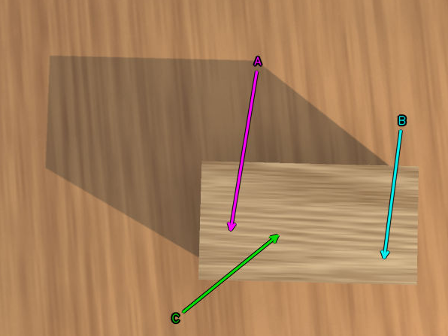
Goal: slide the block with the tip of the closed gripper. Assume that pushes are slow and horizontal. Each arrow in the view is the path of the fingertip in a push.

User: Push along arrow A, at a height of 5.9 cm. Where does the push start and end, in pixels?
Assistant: From (256, 71) to (230, 229)

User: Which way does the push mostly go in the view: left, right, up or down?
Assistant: down

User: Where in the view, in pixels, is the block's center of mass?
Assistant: (304, 219)

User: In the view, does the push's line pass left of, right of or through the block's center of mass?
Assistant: Left of it

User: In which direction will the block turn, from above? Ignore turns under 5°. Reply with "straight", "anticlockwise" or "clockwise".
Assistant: anticlockwise
